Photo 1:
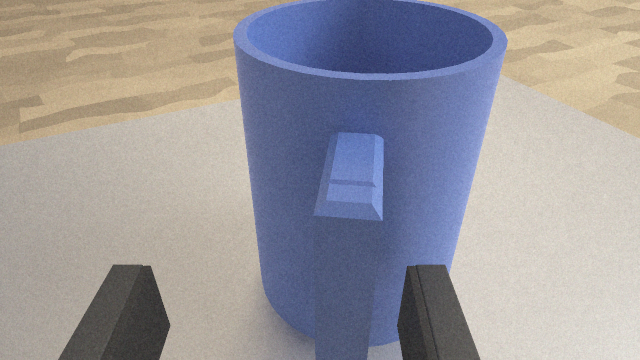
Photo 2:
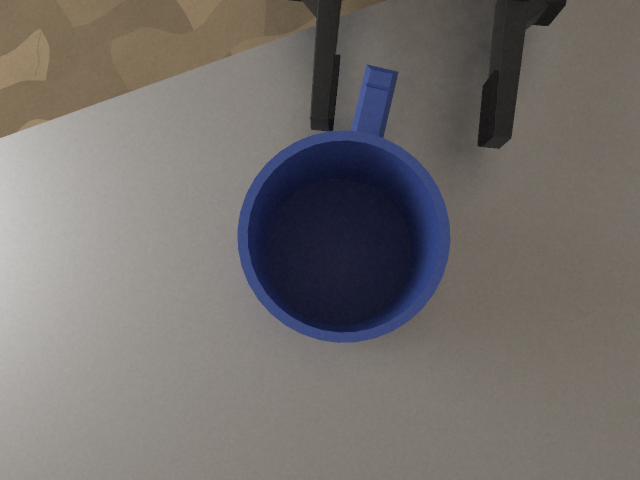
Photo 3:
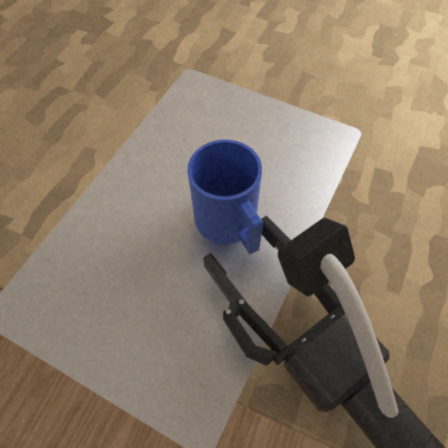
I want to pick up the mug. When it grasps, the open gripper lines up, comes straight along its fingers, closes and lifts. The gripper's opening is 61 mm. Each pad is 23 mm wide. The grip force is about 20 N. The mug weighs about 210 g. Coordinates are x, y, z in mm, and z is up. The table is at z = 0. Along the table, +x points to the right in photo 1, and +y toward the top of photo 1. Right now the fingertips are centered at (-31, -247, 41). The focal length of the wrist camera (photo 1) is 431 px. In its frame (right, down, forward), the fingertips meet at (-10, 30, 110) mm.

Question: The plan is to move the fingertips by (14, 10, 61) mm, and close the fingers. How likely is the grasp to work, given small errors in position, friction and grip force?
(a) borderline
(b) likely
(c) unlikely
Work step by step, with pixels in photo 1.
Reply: Open fingertips: (181, 44) and (501, 44)
Their height above the table: 102 mm
Way in: clear.
Between the pads: nothing. They close 2 mm short of it.
Answer: c
